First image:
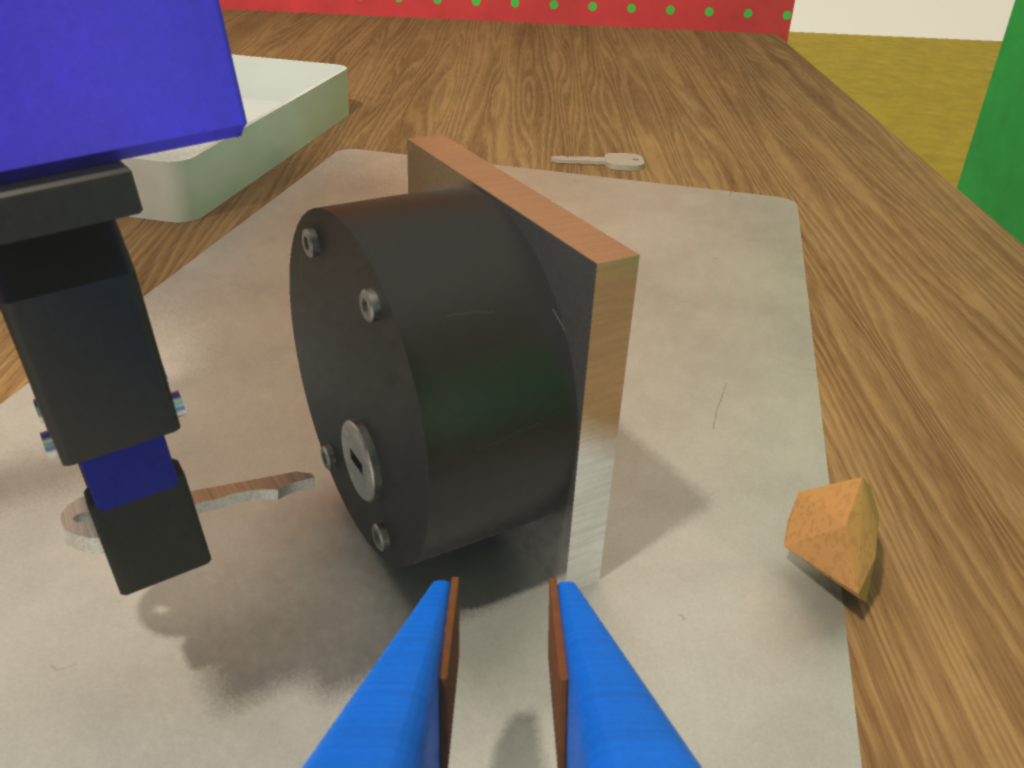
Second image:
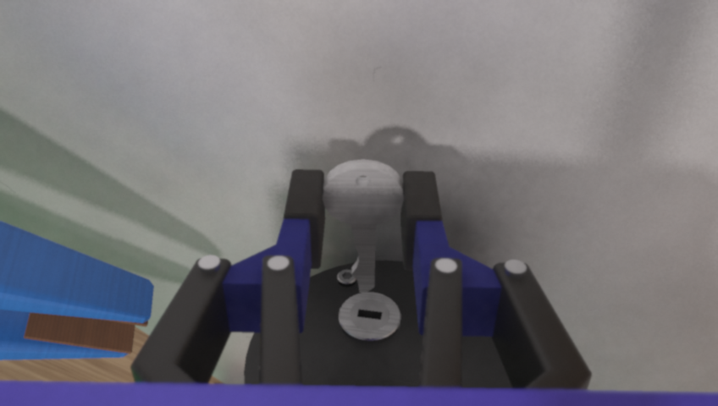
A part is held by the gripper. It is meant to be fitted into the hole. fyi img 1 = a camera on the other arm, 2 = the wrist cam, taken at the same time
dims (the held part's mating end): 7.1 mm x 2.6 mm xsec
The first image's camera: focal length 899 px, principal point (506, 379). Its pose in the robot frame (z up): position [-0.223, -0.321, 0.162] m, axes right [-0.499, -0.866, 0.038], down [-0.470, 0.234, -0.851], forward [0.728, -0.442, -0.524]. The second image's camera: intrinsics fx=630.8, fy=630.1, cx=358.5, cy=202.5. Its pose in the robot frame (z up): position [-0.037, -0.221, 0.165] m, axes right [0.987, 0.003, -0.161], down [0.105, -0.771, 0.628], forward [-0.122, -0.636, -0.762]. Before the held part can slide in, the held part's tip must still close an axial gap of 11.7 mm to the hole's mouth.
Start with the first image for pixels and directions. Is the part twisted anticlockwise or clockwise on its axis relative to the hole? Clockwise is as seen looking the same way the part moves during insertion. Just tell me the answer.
anticlockwise

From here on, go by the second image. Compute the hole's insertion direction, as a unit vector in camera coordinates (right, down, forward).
[0.00, 0.77, 0.64]

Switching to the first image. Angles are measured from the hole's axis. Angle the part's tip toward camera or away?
toward

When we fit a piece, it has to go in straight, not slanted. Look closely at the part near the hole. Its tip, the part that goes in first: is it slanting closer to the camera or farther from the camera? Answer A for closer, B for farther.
B

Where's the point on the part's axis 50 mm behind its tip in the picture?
(80, 525)

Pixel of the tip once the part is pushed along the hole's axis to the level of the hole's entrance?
(360, 466)

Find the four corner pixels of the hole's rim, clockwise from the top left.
(350, 447), (362, 464), (363, 475), (350, 458)

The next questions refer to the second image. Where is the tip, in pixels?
(363, 289)

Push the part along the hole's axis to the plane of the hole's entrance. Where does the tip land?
(362, 313)

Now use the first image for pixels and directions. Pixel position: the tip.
(313, 480)

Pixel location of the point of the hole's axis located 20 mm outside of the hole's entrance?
(275, 485)

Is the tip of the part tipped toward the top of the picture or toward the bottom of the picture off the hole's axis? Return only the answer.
down

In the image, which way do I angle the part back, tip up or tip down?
Tip up

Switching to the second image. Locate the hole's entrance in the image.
(369, 314)

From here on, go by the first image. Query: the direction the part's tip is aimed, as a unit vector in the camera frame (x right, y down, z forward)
[0.86, -0.13, 0.49]

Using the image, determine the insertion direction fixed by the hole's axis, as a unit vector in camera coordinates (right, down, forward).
[0.87, -0.23, 0.44]

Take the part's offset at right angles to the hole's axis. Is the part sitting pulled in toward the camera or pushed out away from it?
Pulled in toward the camera, 1.8 mm.

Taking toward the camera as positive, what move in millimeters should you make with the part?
-1.8 mm

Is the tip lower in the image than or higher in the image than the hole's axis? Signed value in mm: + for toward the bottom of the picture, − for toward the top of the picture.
1.4

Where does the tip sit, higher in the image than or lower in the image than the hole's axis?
lower

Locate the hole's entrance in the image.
(356, 461)

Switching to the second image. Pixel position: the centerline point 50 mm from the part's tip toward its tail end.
(363, 174)

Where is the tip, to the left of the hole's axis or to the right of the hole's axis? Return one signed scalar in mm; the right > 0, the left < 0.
-2.3

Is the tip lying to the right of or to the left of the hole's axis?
left
